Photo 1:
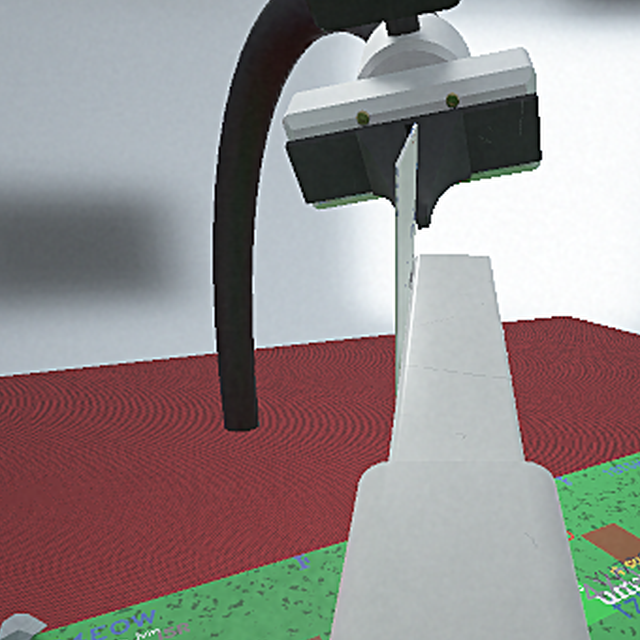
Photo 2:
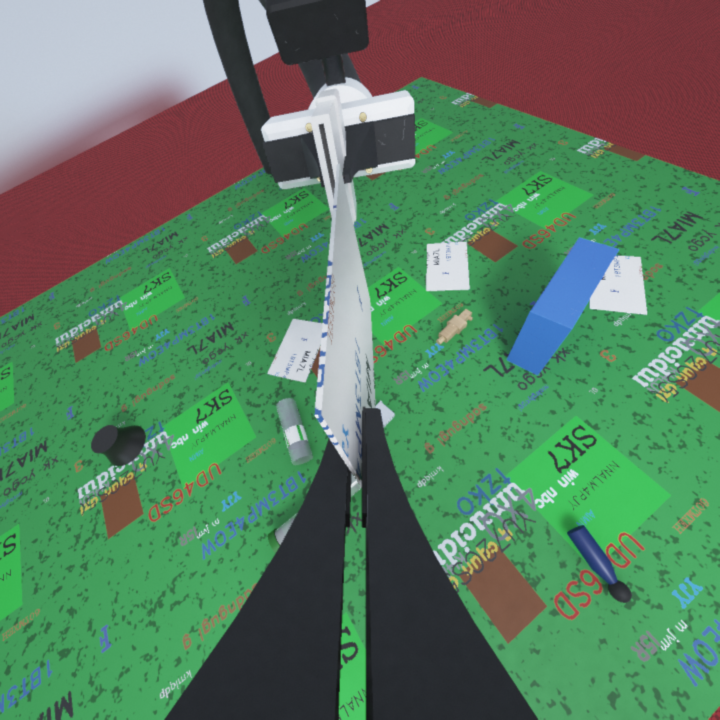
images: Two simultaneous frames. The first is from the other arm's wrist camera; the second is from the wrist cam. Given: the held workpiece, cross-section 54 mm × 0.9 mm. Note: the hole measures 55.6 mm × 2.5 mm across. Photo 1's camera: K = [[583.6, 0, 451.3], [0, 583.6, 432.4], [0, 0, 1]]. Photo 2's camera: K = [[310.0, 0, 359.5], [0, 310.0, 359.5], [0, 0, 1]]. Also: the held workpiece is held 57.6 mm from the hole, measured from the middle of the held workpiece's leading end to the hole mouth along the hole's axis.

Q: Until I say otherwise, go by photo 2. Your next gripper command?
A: Tilt the held workpiece's tail end 3° toward the camera, pivoting on its tip. Twist it 2° clockwise, as seen from its tail end. Move the held workpiece 11 mm left and 3 mm away from the camera. Then push it straight in.

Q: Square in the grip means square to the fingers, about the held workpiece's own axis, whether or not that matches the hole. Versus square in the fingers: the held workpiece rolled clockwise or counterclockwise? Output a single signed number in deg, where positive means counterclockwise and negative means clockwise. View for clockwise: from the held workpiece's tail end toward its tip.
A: +13
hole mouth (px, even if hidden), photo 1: (451, 471)
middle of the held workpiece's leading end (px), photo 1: (397, 300)
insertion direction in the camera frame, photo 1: [0.00, 0.59, -0.80]
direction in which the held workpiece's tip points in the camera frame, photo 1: [0.01, 0.54, -0.84]
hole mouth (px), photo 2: (334, 191)
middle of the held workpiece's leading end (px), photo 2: (356, 243)
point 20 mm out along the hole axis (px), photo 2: (332, 208)
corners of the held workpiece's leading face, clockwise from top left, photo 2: (337, 168), (340, 168), (369, 297), (367, 297)
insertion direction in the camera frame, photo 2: [0.00, -0.74, 0.68]
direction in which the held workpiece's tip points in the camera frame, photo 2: [-0.01, -0.78, 0.63]
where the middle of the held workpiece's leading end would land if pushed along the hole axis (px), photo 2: (357, 187)
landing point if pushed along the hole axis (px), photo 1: (368, 470)

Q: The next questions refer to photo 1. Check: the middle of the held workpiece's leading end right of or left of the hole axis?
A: left

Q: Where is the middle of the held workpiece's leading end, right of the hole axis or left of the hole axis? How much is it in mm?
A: 12 mm left
